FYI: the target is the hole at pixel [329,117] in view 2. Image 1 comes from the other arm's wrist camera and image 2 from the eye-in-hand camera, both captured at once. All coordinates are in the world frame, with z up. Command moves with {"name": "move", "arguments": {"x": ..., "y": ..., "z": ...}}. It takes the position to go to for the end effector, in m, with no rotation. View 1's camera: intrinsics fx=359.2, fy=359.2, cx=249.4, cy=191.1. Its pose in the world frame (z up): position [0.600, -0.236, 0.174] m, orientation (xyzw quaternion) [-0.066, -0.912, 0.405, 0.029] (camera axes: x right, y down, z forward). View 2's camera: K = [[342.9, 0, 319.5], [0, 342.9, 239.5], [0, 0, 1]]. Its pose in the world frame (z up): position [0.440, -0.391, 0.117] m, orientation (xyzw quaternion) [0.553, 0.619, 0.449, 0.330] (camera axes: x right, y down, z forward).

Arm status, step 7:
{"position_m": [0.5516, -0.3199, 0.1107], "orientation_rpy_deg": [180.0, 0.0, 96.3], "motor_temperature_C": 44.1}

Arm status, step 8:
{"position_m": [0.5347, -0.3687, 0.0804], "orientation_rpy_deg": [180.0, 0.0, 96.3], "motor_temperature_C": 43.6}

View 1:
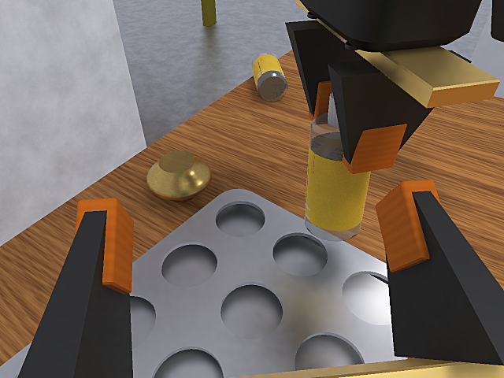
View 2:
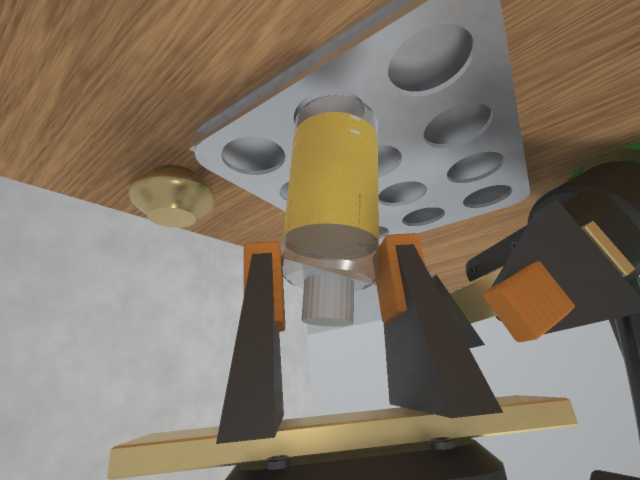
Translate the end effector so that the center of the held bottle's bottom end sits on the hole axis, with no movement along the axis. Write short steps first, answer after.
Now at [0.5347, -0.3687, 0.0804]
Move by [0.0166, 0.0026, 0.0000]
x: 0.5347 + 0.0166 = 0.5513
y: -0.3687 + 0.0026 = -0.3661
z: 0.0804 + 0.0000 = 0.0804
So: {"name": "move", "arguments": {"x": 0.5513, "y": -0.3661, "z": 0.0804}}
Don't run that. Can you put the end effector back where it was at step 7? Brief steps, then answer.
Now at [0.5347, -0.3687, 0.0804]
Move by [0.0169, 0.0488, 0.0303]
x: 0.5347 + 0.0169 = 0.5516
y: -0.3687 + 0.0488 = -0.3199
z: 0.0804 + 0.0303 = 0.1107
So: {"name": "move", "arguments": {"x": 0.5516, "y": -0.3199, "z": 0.1107}}
